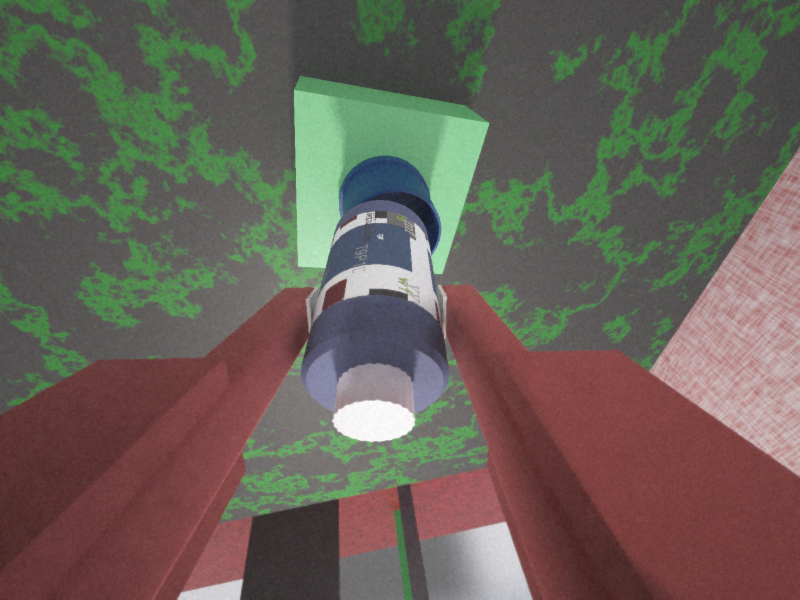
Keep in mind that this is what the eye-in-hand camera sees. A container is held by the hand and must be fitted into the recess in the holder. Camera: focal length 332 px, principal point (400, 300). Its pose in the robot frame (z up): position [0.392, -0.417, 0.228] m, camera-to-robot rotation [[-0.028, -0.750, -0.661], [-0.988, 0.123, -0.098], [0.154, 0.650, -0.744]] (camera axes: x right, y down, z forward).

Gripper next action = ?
Swing the container's back end 8° to the right, pivoting on its leading end. Move the container 6.8 mm to the right and 2.2 mm further from the camera. Then guide it straight in.

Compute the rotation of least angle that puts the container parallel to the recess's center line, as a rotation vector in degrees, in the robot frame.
[8, 1, 0]

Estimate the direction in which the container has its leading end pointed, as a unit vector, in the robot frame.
[0.01, -0.13, -0.99]

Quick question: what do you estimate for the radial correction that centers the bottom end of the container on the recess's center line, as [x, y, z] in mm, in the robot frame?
[-1.1, -7.0, 0.0]
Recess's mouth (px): (393, 236)
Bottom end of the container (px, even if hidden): (381, 242)
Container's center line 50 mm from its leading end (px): (378, 312)
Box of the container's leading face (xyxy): [338, 202, 423, 276]
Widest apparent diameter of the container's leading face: 86 px
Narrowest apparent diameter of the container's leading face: 73 px
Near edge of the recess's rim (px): (383, 193)
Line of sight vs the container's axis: 32°
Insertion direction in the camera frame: [-0.15, -0.65, 0.74]
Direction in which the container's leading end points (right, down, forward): [-0.02, -0.67, 0.74]
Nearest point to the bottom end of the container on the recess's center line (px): (395, 242)
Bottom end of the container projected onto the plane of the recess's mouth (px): (380, 236)
